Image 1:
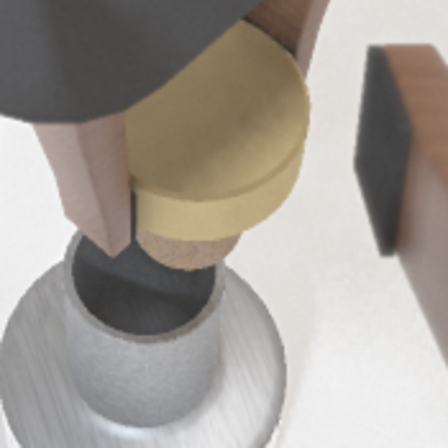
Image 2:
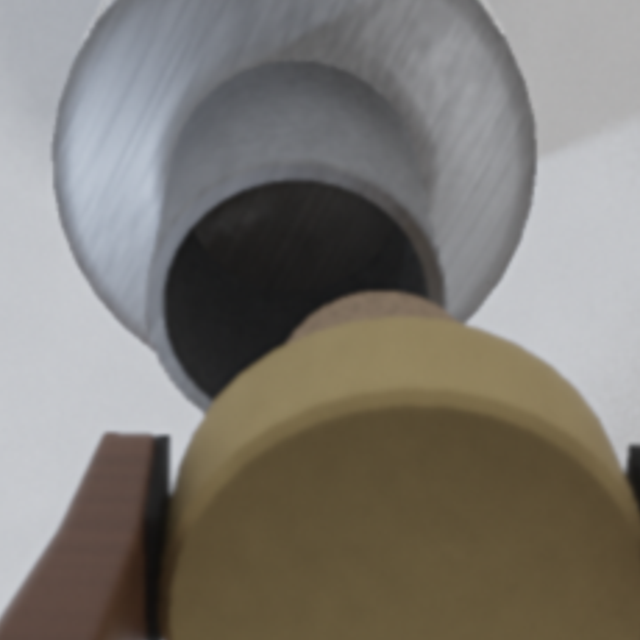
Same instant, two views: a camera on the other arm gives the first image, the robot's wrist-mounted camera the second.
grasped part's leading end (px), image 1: (187, 220)
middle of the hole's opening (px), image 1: (143, 269)
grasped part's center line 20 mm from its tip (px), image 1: (190, 171)
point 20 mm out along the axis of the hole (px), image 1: (145, 224)
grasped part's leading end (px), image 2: (379, 390)
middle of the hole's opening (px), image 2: (295, 308)
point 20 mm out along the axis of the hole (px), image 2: (296, 380)
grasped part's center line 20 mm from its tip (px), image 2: (389, 476)
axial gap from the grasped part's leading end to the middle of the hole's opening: 14.5 mm
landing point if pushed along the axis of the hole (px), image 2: (372, 338)
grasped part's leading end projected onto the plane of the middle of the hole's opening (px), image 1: (185, 252)
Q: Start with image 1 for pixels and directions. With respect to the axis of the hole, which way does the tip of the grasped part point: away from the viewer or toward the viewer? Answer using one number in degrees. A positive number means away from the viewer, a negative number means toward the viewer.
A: 0
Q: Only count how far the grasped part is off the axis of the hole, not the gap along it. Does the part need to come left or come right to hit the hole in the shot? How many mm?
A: Left, 8.6 mm
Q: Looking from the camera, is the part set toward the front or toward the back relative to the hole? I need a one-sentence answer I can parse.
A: It is set toward the back.
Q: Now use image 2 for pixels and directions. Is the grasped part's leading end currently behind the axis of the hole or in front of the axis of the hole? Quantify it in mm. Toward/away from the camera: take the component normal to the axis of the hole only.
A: 4.4 mm behind
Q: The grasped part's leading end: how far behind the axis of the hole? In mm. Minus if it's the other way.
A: 4.4
